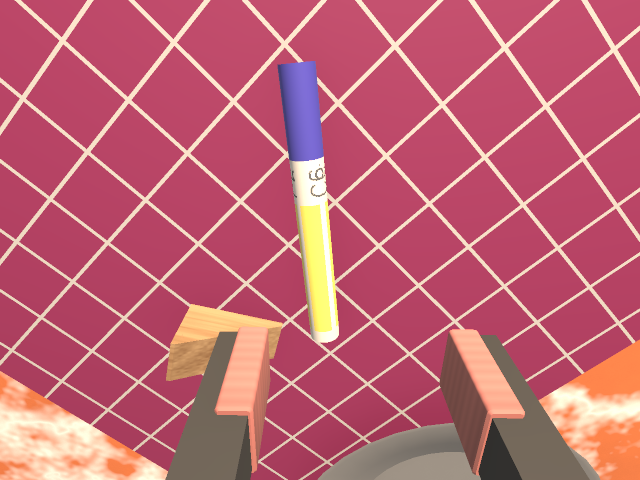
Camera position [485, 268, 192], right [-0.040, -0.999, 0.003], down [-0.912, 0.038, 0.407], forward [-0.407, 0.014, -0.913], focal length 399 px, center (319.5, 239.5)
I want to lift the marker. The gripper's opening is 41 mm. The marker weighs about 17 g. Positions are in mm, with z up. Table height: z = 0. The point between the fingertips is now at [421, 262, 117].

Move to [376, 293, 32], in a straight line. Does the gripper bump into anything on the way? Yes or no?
No

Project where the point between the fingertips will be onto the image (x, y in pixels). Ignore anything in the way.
[276, 312]

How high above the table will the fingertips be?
32 mm

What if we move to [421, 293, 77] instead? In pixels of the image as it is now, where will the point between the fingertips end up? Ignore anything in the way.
[250, 278]

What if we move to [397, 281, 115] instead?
[282, 424]

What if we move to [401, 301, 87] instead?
[228, 344]

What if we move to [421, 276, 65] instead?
[304, 258]
